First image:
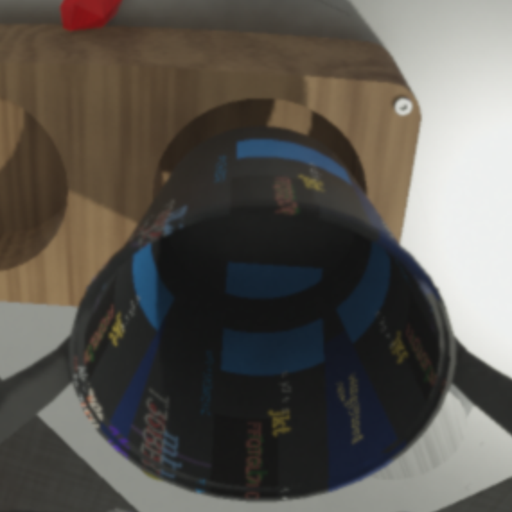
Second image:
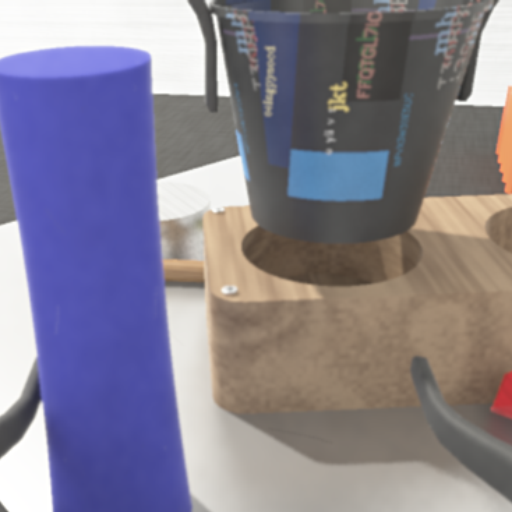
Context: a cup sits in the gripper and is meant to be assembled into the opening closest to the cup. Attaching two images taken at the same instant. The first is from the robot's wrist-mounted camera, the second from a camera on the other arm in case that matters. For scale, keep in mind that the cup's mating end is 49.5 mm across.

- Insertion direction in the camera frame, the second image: [0.04, 0.86, 0.52]
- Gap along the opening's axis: 10.9 mm
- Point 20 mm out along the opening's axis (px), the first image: (261, 237)
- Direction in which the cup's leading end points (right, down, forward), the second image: [0.03, 0.87, 0.48]
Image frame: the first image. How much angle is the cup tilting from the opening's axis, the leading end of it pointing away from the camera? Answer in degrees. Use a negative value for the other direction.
-2
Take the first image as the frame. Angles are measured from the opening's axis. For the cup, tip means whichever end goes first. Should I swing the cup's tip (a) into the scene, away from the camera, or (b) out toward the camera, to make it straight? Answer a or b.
a
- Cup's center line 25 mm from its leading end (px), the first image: (261, 274)
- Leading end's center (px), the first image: (260, 217)
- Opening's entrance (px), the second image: (330, 245)
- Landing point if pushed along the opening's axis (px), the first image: (260, 198)
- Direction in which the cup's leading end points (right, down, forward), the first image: [0.04, -0.54, 0.84]
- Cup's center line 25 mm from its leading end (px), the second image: (338, 129)
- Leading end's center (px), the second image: (332, 213)
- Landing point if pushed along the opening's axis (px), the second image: (330, 246)
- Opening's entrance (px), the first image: (260, 199)
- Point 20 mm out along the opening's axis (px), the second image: (334, 183)
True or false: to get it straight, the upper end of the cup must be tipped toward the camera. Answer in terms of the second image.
True
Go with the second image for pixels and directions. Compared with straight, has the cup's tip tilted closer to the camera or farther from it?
Closer to the camera.
